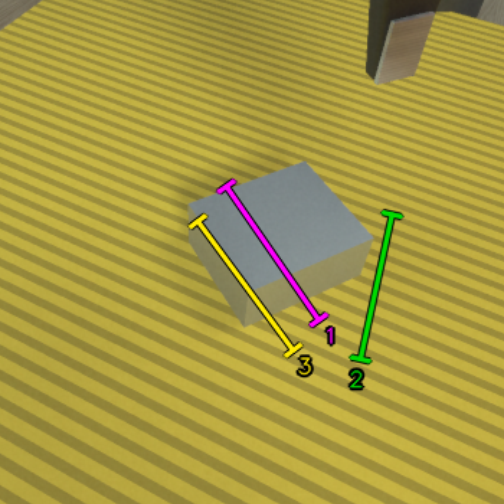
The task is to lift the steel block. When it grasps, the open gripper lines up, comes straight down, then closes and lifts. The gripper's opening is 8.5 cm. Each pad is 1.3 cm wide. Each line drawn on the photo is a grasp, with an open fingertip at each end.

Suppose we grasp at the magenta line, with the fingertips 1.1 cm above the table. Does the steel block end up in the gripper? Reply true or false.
true
